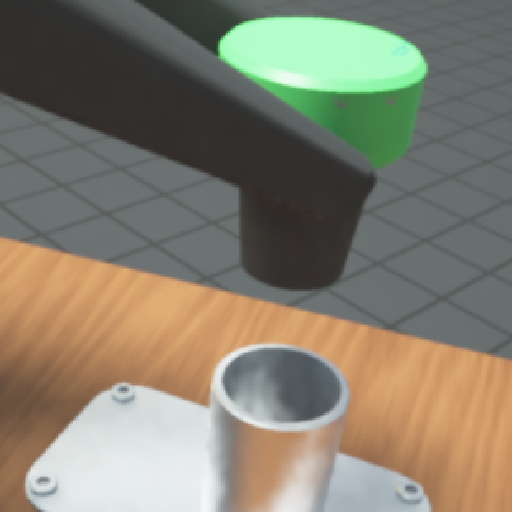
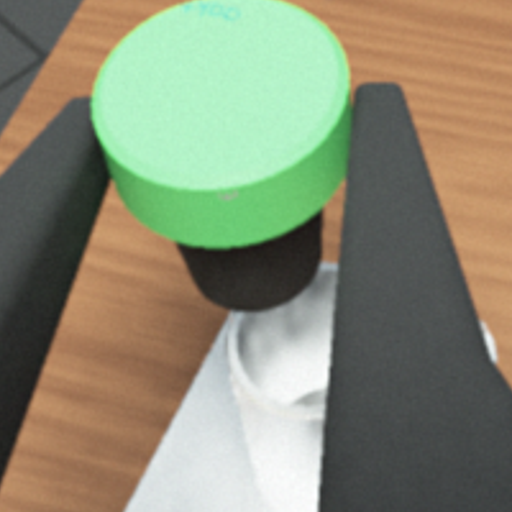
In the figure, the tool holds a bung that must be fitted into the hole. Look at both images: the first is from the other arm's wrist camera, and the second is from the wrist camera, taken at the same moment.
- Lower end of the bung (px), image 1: [291, 263]
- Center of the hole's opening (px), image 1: [281, 383]
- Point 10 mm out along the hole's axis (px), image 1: [289, 333]
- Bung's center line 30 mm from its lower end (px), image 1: [321, 60]
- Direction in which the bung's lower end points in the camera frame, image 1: [-0.07, 0.74, 0.67]
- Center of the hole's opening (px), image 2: [313, 335]
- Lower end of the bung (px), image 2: [256, 254]
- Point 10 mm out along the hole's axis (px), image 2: [306, 292]
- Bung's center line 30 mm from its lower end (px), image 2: [221, 91]
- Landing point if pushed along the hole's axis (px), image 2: [274, 342]
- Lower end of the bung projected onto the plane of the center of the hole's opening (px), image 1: [276, 364]
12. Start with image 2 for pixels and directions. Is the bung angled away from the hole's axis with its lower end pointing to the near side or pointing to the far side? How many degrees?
0°
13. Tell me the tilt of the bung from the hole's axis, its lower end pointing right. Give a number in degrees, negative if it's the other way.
0
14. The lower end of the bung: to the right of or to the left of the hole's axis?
Left
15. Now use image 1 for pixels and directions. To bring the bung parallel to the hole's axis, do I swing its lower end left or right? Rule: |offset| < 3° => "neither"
neither
